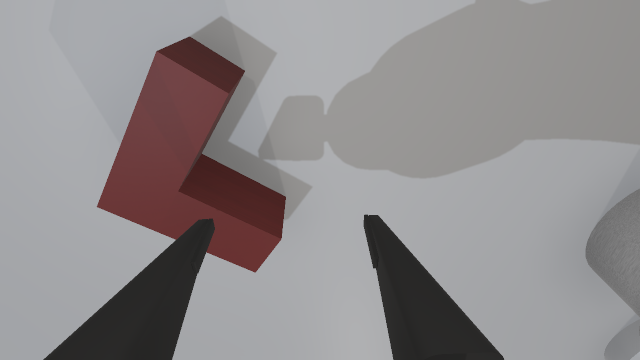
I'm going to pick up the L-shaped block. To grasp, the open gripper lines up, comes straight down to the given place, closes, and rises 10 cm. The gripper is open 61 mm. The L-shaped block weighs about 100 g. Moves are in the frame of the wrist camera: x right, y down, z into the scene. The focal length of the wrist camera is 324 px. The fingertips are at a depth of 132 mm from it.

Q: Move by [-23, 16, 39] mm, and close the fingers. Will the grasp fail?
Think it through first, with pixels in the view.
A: Open fingertips: [194, 242] and [309, 239]
Their height above the table: 19 mm
Way in: clear.
The fingers overlap it by 16 mm from their tips.
They only catch its edge, so the first finger pushes it aside.
Answer: Yes

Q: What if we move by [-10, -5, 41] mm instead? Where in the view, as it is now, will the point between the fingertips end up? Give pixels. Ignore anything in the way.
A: [278, 201]

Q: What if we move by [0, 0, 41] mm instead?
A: [296, 211]
